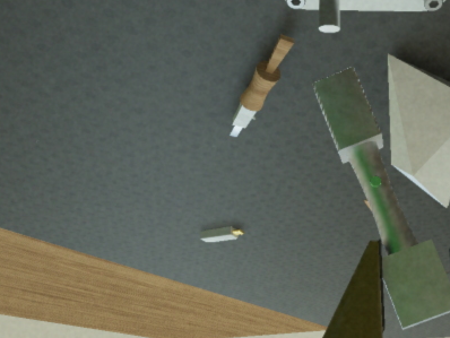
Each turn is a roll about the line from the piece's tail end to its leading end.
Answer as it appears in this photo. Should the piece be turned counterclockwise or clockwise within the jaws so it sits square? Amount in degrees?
10 degrees clockwise
